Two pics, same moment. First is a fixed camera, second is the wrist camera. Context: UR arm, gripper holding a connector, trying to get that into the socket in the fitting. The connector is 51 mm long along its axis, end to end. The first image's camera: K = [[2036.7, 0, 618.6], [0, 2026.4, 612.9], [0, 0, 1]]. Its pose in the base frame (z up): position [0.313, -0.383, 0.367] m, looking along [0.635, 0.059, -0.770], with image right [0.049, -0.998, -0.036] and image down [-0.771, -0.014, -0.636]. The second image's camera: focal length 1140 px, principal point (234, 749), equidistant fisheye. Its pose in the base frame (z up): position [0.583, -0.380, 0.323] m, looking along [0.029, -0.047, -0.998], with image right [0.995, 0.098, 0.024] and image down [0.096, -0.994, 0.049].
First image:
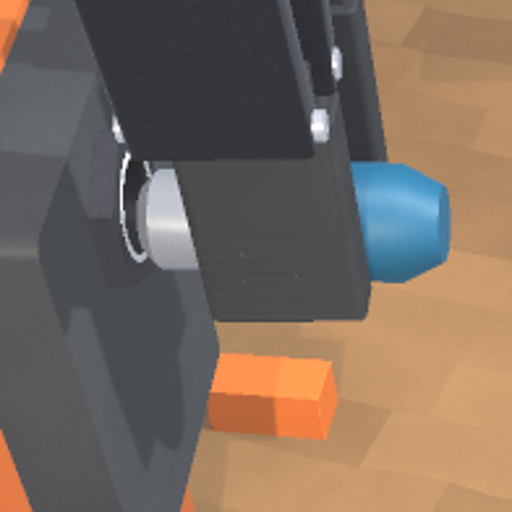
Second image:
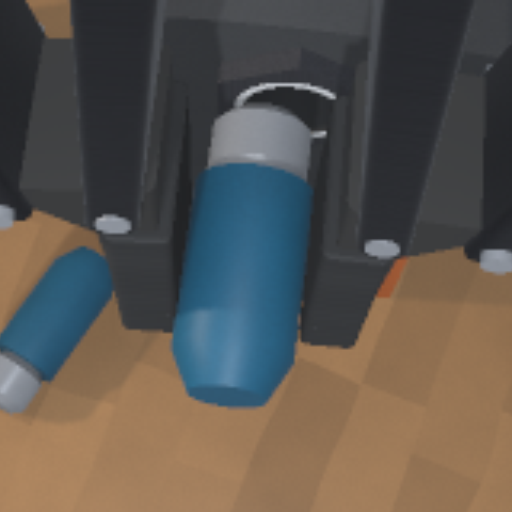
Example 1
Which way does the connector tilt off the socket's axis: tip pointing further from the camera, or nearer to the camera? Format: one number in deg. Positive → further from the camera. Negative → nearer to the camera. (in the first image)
+1

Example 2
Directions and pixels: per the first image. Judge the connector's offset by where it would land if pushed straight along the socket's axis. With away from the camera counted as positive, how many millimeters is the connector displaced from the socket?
-4.0 mm
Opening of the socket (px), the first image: (137, 204)
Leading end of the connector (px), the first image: (147, 218)
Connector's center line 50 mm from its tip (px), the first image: (436, 224)
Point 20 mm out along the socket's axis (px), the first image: (251, 204)
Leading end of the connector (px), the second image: (264, 120)
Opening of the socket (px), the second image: (292, 111)
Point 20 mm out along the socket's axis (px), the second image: (282, 211)
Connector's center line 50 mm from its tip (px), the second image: (228, 388)
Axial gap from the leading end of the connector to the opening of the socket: 2.8 mm
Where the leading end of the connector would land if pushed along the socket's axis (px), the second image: (265, 106)
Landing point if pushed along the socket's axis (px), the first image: (131, 218)

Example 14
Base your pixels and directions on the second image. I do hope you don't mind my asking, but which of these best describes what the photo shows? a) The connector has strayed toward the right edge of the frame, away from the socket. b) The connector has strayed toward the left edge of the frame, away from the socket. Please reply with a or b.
b

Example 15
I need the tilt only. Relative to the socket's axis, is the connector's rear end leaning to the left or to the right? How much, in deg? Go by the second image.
Left, 1°
